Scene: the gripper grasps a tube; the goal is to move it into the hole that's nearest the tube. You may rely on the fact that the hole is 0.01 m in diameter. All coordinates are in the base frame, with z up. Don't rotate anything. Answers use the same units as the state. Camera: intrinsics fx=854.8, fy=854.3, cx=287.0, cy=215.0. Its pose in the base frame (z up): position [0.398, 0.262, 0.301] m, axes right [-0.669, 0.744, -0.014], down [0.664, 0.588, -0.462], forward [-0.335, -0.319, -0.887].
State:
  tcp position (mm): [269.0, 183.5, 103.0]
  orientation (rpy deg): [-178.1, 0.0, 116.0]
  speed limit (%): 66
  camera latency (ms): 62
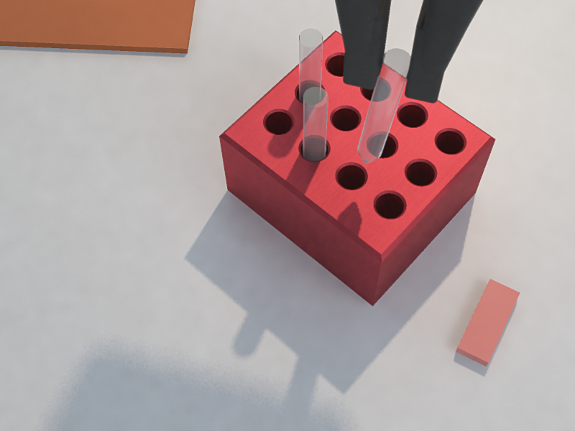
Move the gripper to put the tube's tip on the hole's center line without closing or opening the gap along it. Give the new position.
[270.9, 179.4, 103.0]

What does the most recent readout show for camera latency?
62 ms
